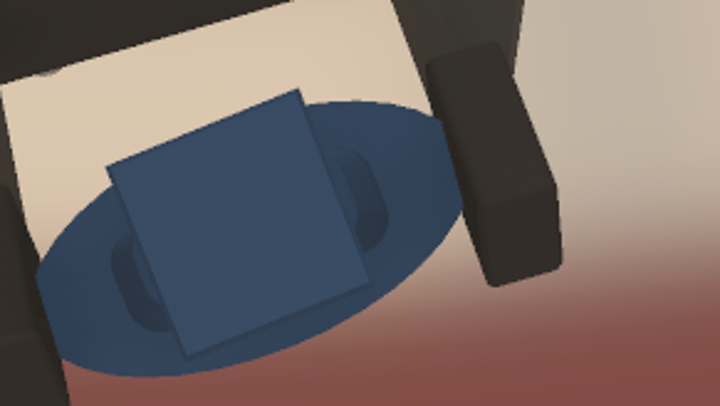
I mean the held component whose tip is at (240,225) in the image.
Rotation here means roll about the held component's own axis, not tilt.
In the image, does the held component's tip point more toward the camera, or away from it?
toward

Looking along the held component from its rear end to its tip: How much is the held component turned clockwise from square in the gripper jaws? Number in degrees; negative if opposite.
5.9

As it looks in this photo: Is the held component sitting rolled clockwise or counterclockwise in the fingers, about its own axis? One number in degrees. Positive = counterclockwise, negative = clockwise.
5.9
